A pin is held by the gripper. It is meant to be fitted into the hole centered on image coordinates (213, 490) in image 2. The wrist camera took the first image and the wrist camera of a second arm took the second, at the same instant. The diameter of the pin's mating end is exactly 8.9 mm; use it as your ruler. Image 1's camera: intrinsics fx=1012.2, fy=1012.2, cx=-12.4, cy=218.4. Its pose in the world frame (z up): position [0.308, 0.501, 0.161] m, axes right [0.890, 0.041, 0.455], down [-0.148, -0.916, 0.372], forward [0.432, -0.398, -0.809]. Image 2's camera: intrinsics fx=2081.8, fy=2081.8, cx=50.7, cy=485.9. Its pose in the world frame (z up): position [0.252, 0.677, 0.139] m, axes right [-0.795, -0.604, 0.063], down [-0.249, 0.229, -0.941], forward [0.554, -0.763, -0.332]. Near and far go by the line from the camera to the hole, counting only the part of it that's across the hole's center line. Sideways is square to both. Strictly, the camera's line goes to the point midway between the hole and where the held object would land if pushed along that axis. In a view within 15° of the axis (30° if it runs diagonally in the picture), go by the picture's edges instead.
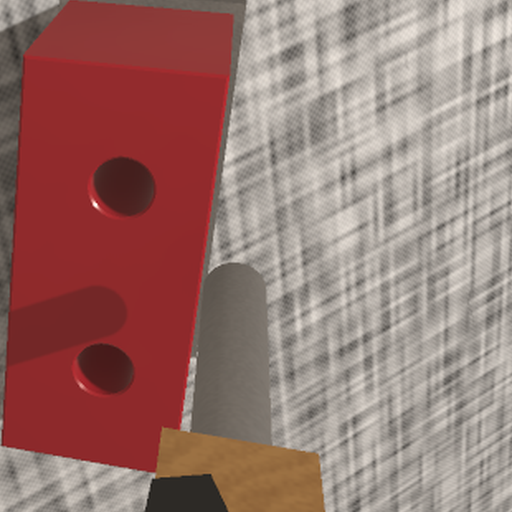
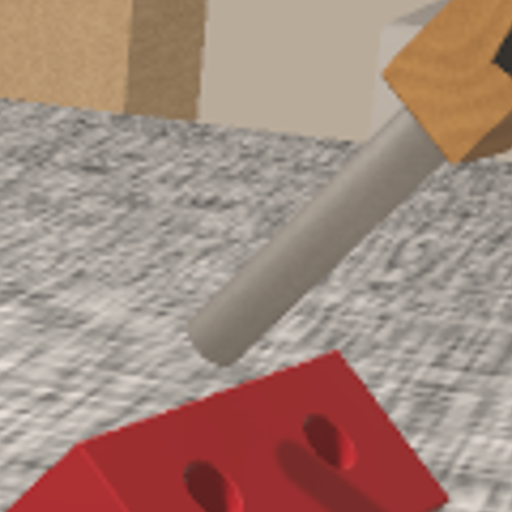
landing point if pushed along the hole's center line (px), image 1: (235, 269)
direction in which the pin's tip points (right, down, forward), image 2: [-0.56, 0.56, 0.61]

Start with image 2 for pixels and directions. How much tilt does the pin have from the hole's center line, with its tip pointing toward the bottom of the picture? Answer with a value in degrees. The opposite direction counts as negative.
0
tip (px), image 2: (211, 341)
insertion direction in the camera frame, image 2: [-0.56, 0.56, 0.61]
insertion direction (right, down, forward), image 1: [0.23, -0.38, 0.90]
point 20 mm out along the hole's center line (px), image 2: (306, 405)
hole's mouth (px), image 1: (121, 188)
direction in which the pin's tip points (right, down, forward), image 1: [0.23, -0.38, 0.90]
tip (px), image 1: (234, 290)
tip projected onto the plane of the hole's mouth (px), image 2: (180, 371)

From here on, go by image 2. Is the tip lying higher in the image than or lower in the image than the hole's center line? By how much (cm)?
1.52 cm higher
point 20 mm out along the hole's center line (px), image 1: (104, 242)
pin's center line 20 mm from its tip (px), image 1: (232, 360)
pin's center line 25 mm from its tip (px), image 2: (325, 229)

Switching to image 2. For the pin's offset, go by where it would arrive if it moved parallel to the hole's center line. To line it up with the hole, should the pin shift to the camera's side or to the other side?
the camera's side

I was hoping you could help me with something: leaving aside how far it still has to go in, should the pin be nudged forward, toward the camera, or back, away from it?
forward
